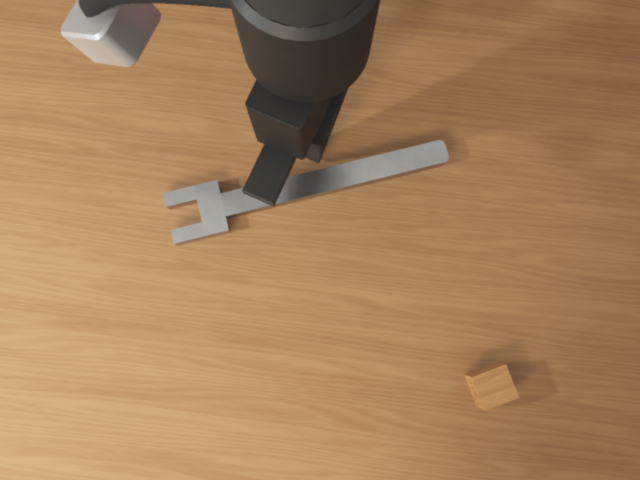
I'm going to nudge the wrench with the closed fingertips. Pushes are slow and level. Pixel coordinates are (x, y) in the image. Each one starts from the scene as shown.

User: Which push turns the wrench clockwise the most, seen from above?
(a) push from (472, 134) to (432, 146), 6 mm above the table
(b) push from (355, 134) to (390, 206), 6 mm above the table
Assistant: (b)

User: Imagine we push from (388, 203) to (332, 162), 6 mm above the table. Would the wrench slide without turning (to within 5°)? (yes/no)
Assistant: no

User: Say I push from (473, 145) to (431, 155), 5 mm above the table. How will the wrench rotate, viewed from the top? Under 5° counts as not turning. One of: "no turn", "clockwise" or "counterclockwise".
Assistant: no turn

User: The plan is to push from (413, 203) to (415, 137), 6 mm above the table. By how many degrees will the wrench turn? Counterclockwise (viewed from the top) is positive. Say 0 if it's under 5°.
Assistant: 14

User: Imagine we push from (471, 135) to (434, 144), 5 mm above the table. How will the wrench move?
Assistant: It slides along with almost no turn.
